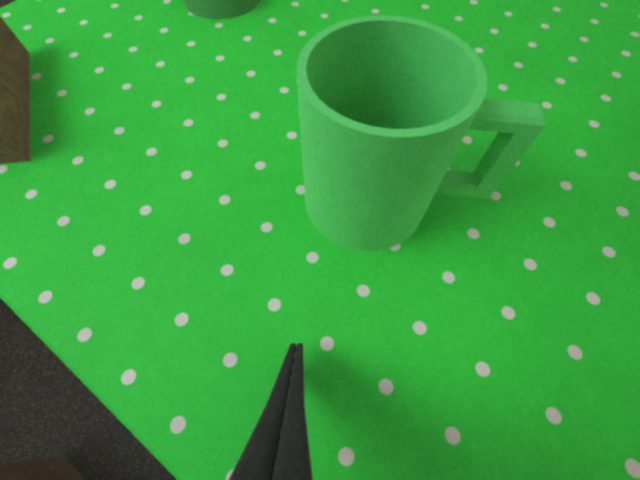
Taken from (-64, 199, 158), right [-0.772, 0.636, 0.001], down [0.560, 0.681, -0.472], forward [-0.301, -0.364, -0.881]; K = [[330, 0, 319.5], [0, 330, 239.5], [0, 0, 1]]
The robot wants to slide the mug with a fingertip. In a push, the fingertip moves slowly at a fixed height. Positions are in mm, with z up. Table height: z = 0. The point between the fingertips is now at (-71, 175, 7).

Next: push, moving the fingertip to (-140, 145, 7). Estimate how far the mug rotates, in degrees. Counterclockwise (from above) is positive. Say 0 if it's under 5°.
0

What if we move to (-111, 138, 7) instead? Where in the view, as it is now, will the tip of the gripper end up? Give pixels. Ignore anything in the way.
(315, 248)

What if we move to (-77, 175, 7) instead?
(308, 348)

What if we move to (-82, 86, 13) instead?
(211, 206)
